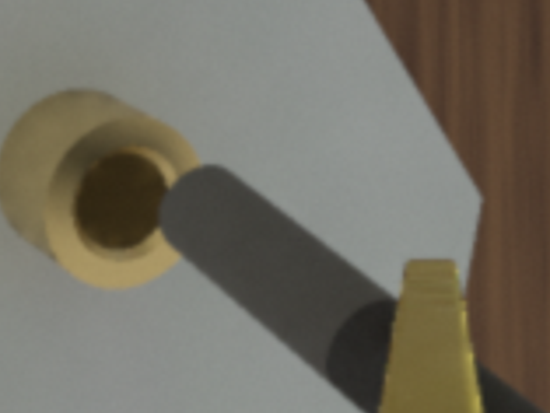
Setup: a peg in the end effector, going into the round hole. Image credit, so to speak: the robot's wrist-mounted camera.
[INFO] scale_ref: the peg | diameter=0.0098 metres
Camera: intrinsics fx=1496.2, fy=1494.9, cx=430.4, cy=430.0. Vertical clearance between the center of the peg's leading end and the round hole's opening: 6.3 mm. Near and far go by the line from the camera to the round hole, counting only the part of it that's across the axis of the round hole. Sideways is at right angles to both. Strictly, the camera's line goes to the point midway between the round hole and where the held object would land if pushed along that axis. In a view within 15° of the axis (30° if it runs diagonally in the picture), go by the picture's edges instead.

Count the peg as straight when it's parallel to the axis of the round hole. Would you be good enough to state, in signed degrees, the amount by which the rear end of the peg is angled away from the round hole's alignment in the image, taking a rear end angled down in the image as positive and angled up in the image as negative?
+6°
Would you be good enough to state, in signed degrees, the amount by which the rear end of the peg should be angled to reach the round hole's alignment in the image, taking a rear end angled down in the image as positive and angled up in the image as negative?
-6°
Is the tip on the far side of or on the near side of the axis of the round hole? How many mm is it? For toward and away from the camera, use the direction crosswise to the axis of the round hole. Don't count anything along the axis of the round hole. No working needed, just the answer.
4 mm to the far side
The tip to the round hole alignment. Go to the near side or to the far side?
Near side
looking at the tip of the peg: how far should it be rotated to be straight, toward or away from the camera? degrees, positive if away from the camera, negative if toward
+5°
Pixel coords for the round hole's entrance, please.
[127, 204]
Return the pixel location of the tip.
[201, 209]
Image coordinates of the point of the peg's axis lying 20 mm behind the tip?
[311, 299]
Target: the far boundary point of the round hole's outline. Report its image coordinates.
[164, 226]
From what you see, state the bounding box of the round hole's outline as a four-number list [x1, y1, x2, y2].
[81, 154, 172, 253]
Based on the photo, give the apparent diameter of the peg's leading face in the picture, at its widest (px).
96
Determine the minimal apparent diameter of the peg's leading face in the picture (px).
75
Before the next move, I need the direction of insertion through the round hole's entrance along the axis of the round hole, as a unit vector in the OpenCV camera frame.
[-0.61, -0.40, 0.68]
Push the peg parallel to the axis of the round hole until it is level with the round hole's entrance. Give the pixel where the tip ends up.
[170, 191]
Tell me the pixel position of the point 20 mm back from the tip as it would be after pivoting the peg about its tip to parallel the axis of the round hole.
[312, 274]
